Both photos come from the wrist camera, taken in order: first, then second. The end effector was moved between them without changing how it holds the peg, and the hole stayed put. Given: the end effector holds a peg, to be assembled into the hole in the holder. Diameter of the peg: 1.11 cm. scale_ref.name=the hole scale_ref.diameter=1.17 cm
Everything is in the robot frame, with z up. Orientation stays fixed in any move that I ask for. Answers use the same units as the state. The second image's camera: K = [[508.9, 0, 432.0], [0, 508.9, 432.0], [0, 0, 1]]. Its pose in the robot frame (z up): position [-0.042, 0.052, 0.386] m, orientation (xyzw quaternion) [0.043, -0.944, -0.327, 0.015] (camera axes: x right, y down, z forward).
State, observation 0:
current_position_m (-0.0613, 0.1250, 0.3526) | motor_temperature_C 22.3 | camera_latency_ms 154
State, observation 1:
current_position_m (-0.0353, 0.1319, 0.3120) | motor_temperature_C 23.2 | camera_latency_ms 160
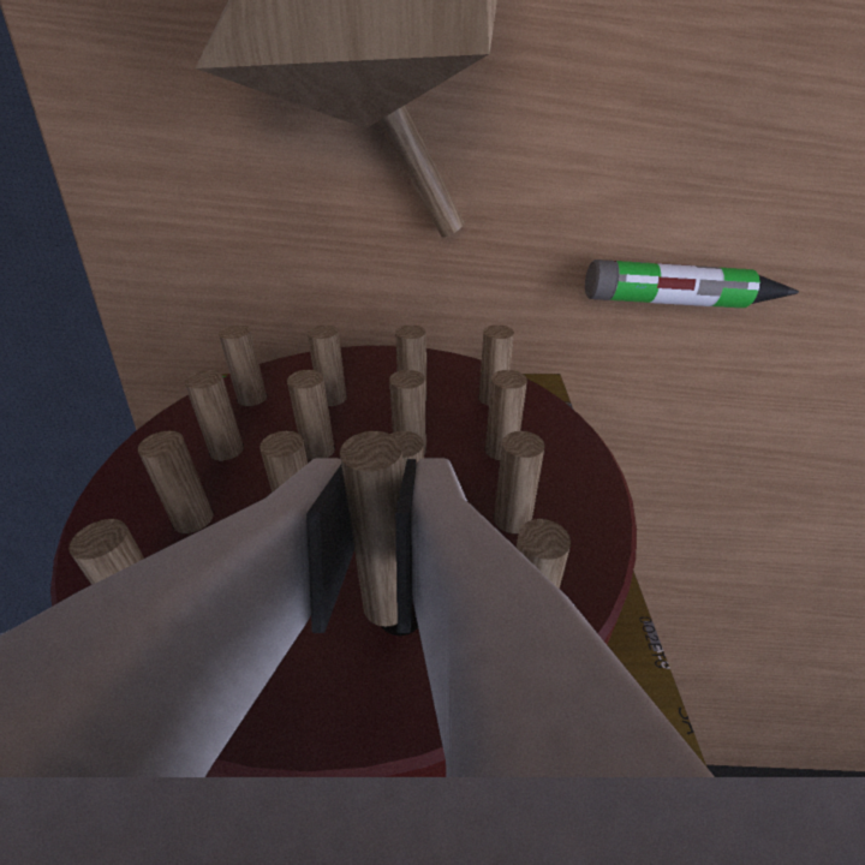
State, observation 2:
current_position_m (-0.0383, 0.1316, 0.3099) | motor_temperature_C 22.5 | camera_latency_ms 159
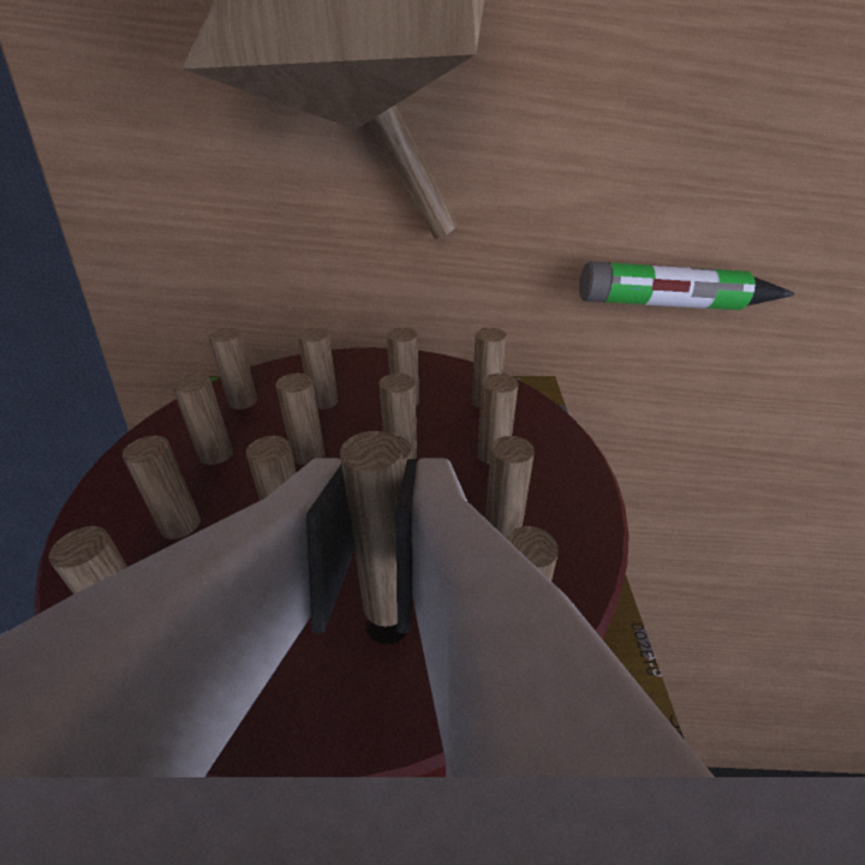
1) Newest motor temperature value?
22.5 C
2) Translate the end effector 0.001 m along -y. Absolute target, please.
(-0.0383, 0.1306, 0.3099)
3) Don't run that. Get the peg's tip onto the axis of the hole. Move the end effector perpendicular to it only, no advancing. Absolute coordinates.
(-0.0382, 0.1316, 0.3101)
